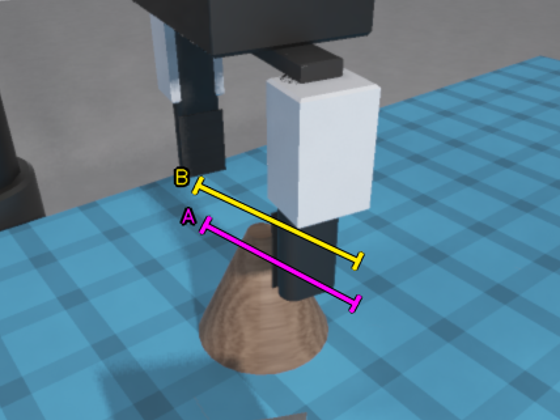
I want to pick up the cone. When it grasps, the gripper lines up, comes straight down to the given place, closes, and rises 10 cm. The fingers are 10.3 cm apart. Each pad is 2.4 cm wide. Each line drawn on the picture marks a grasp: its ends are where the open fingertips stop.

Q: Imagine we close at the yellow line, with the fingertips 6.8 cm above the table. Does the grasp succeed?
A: No.
